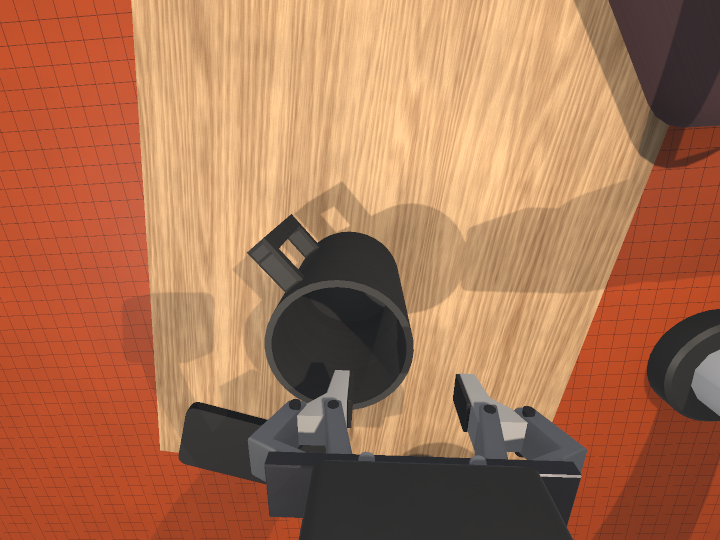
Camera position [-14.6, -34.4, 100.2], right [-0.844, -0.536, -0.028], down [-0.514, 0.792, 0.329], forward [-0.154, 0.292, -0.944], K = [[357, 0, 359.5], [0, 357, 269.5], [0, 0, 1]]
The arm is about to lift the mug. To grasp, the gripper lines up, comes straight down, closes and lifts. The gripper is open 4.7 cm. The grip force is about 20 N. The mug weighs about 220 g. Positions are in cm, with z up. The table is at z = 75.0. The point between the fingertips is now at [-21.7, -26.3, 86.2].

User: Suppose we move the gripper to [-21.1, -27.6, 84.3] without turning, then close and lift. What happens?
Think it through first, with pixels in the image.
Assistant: Open fingertips: [358, 337] and [451, 339]
Their height above the table: 9.3 cm
Way in: clear.
The fingers overlap it by 0.6 cm from their tips.
Width at the pads: 0.5 cm
Once gripped, the pads press on it head-on.
Weight: about 220 g
Center of mass: [339, 296], 3.9 cm horizontally from the middle of where it's gripped
The pads can hold that.
Answer: It's held firmly, and lifts cleanly.

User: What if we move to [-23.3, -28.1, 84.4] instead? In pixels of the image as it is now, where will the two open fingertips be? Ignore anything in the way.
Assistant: [399, 351] and [492, 354]

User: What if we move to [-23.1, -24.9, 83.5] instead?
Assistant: [364, 383] and [448, 385]

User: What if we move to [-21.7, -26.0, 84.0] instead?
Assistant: [352, 361] and [441, 364]

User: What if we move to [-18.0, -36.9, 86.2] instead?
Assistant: [420, 136] and [549, 138]

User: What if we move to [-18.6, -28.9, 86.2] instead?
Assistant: [323, 308] and [432, 310]

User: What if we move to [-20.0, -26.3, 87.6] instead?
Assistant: [317, 385] and [428, 389]

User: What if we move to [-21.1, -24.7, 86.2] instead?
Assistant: [323, 401] and [421, 404]

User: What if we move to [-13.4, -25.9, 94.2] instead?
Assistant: [11, 453] and [219, 460]
